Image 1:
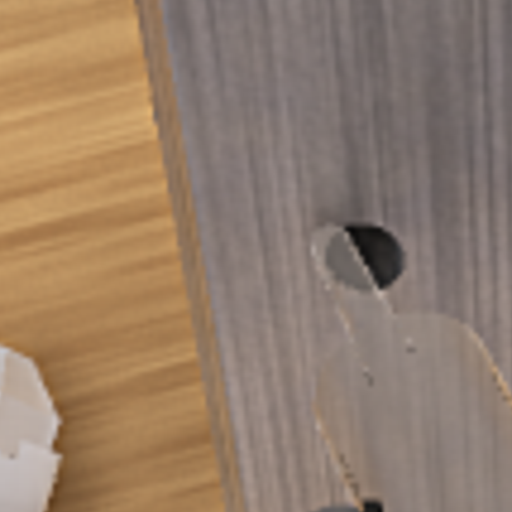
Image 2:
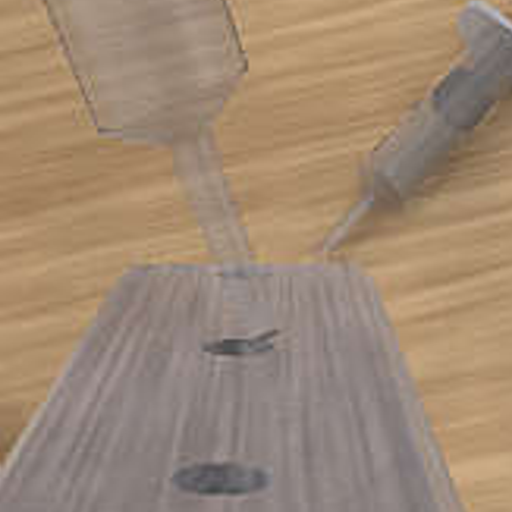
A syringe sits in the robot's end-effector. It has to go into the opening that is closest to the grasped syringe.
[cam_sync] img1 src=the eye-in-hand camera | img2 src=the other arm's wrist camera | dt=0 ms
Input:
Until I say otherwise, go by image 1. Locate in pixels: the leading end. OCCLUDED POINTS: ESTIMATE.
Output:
(330, 242)
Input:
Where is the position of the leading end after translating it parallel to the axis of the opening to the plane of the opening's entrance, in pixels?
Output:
(332, 232)
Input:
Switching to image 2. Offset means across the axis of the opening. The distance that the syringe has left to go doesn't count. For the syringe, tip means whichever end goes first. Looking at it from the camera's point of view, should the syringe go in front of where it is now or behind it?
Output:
behind
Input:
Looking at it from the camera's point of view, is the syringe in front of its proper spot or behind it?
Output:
front
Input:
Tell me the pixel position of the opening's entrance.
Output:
(237, 347)
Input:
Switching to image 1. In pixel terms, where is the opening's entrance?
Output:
(364, 258)
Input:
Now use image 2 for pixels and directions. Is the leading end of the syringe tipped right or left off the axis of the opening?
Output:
Right
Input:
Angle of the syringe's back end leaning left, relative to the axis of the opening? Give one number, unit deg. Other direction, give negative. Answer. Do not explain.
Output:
+21
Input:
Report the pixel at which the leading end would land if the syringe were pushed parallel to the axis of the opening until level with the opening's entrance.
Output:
(264, 353)
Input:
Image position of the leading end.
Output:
(264, 336)
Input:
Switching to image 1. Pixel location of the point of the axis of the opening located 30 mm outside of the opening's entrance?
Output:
(327, 511)
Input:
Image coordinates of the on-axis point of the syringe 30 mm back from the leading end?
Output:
(446, 476)
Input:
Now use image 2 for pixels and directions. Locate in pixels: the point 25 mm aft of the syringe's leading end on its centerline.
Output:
(147, 33)
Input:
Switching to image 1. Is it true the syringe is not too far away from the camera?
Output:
Yes
